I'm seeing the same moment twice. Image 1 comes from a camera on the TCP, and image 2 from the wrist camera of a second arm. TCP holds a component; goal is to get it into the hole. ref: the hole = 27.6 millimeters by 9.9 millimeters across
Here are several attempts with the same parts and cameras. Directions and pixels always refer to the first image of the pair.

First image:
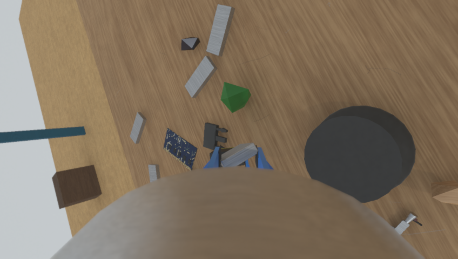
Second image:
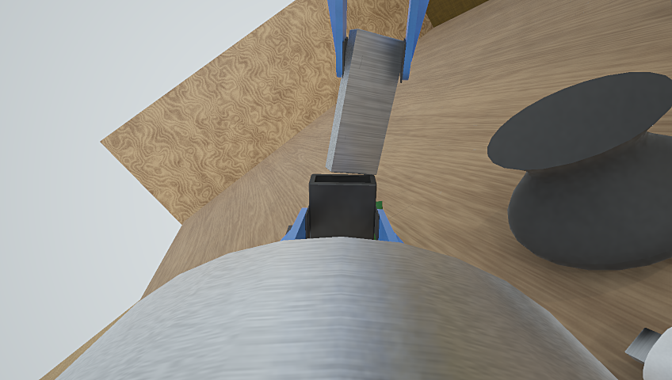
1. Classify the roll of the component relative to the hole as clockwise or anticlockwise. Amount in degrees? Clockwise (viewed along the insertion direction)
Anticlockwise, 23.3°
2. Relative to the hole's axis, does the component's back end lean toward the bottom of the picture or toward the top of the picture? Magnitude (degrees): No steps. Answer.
Up, 4.5°
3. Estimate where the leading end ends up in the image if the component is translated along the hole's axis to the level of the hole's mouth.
[230, 153]
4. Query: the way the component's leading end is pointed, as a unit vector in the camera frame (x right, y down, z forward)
[-0.10, 0.08, 0.99]

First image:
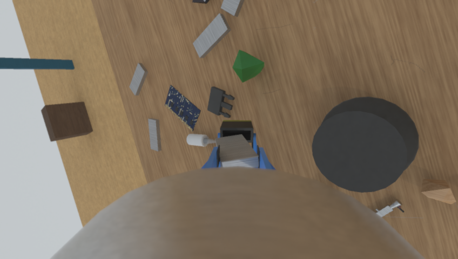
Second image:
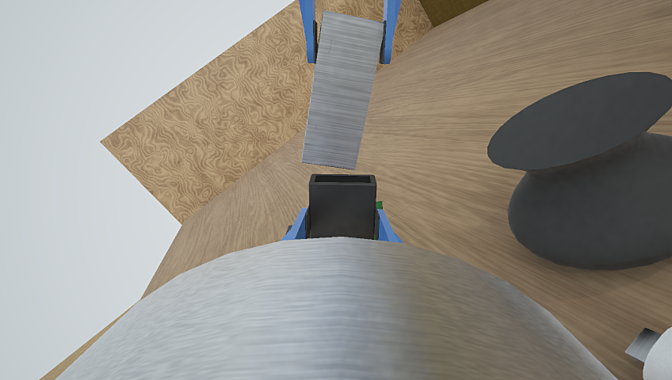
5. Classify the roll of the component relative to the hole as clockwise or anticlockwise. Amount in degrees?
Anticlockwise, 7.0°
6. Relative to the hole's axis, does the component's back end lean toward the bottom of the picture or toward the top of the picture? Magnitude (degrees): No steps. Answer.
Down, 0.1°
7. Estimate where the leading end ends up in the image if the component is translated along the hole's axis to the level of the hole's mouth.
[229, 137]
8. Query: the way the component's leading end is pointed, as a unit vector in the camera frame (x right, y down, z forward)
[-0.13, -0.21, 0.97]

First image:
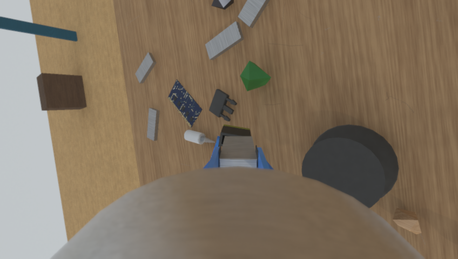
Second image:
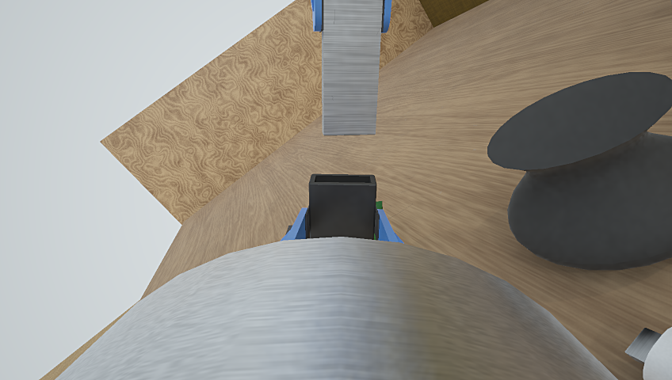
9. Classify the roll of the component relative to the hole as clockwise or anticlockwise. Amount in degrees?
Anticlockwise, 9.3°
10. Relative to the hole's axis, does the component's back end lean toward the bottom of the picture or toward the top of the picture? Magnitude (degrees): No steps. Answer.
Up, 0.3°
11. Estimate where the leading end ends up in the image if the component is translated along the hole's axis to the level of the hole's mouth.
[238, 134]
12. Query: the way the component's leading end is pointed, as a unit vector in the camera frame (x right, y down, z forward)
[0.04, -0.21, 0.98]
